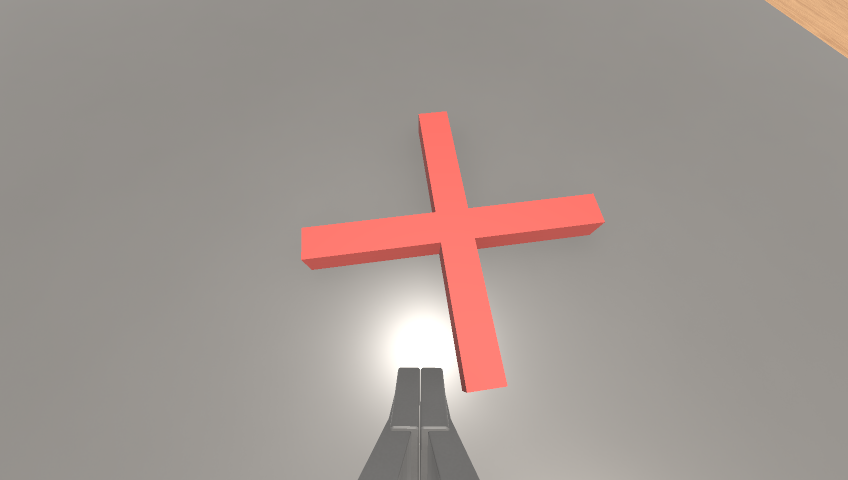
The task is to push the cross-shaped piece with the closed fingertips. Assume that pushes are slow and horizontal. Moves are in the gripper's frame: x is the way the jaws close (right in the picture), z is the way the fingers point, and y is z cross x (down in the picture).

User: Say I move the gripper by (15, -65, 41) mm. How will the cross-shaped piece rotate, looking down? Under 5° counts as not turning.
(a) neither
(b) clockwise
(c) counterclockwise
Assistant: a
